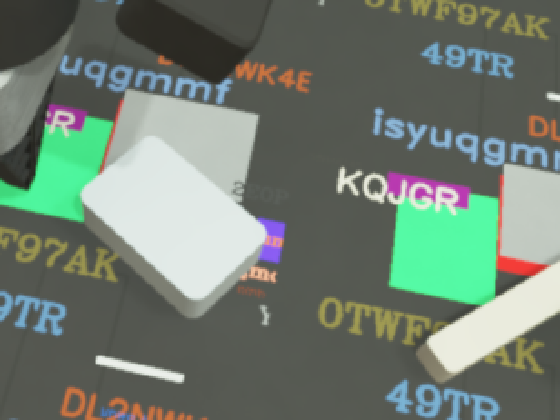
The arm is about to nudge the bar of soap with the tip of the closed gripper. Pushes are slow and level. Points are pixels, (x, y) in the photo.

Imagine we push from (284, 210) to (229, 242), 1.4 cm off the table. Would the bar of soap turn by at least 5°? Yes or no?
Yes
